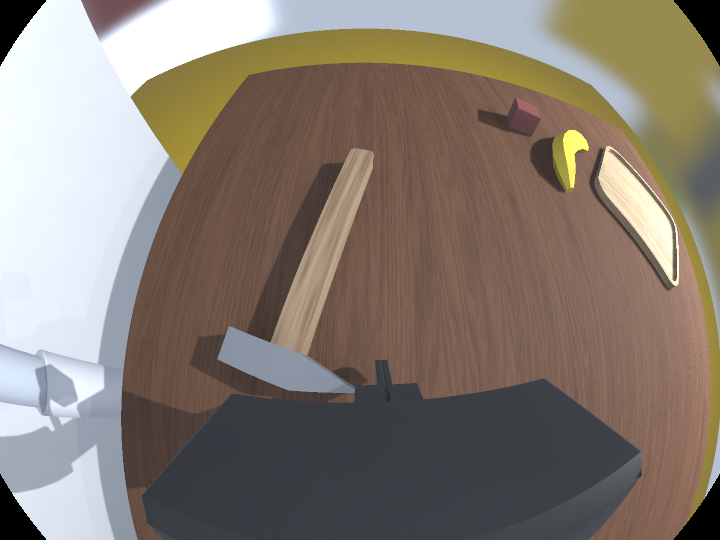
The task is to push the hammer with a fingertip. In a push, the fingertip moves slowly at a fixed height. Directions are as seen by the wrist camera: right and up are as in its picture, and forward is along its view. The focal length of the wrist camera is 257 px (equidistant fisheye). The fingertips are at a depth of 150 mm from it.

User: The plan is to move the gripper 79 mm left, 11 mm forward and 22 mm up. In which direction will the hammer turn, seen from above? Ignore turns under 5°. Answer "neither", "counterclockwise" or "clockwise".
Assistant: counterclockwise

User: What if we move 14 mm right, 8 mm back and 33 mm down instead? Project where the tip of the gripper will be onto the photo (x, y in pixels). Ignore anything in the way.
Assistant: (402, 418)
